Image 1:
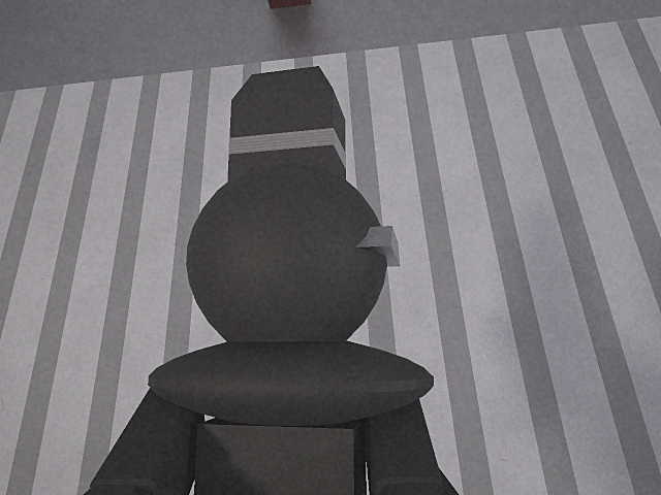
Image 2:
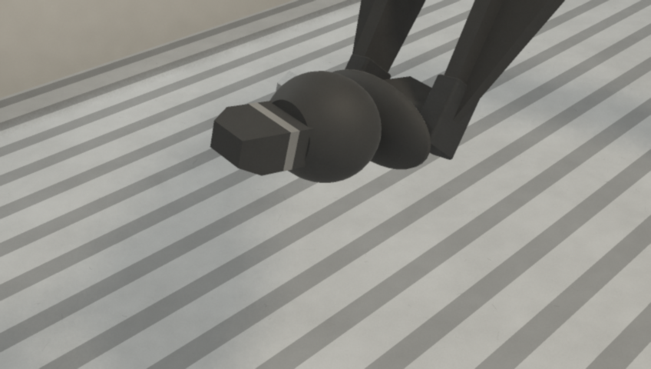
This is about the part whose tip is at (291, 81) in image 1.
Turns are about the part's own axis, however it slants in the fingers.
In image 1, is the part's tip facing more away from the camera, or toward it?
Away

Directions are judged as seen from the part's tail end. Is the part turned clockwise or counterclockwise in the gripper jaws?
Counterclockwise

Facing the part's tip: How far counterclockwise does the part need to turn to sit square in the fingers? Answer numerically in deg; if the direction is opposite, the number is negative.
12
